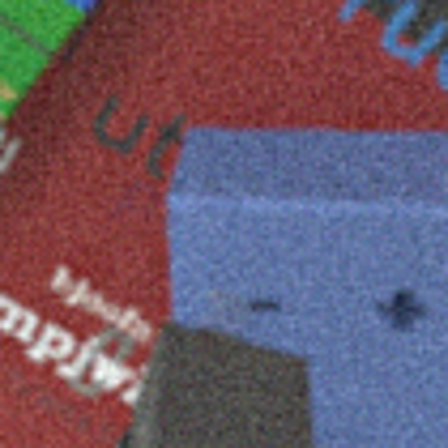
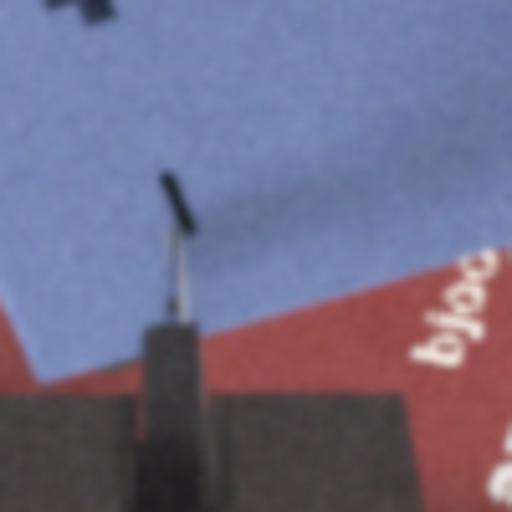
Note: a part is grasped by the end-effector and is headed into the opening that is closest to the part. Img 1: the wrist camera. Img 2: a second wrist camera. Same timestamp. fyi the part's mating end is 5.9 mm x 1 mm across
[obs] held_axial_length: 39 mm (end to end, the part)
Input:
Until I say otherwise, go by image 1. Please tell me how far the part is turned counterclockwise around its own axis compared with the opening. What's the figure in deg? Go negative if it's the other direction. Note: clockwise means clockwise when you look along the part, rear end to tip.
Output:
-14.7
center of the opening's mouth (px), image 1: (260, 305)
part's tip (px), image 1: (232, 296)
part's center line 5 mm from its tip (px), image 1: (226, 314)
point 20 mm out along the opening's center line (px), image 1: (246, 388)
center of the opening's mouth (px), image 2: (178, 204)
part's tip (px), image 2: (177, 253)
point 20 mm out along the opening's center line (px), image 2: (174, 348)
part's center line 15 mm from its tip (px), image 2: (176, 372)
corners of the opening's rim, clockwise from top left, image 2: (155, 173), (173, 168), (200, 233), (183, 238)
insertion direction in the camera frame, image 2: [0.02, -0.54, 0.84]
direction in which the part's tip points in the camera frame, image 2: [0.01, -0.60, 0.80]
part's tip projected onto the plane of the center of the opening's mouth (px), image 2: (177, 251)
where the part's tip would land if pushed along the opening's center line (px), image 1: (232, 295)
